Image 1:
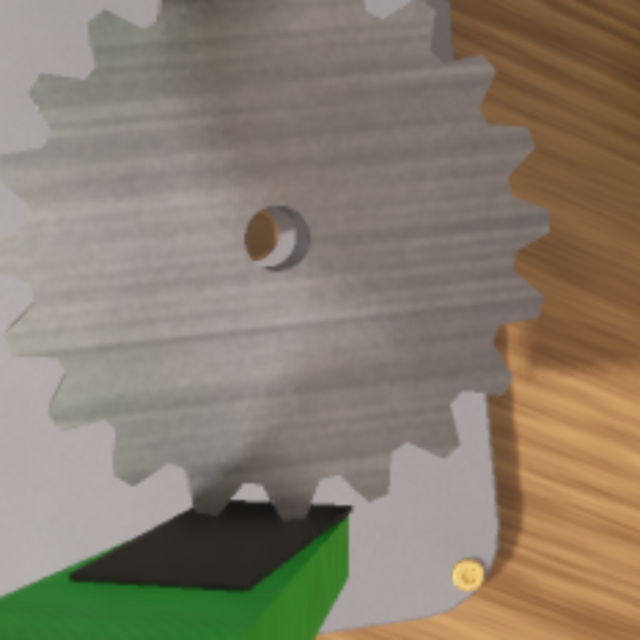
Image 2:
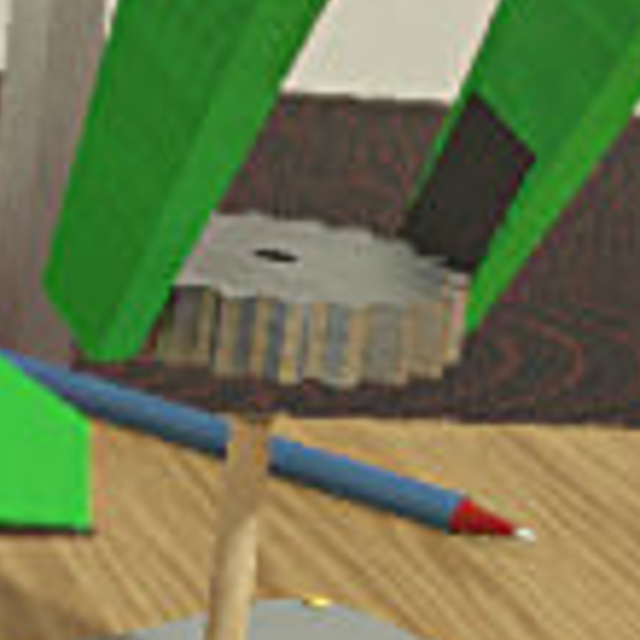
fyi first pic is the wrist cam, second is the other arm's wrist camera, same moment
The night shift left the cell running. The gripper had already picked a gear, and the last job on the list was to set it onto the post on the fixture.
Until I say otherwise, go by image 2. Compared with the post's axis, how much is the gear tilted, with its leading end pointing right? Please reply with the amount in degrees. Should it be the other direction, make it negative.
0
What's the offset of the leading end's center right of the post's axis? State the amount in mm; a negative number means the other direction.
0.0
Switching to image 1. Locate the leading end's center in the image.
[265, 236]
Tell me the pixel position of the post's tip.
[252, 234]
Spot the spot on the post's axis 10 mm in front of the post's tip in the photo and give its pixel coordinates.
[263, 236]
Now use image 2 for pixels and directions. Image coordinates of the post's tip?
[253, 416]
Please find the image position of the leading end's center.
[264, 329]
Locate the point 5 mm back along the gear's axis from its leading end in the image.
[269, 293]
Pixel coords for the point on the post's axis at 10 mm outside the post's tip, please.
[262, 344]
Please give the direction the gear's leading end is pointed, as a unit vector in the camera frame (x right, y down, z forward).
[-0.11, 0.93, 0.34]
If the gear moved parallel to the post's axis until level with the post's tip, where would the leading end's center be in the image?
[253, 416]
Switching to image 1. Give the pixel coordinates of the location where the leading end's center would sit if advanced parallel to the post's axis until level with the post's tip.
[251, 234]
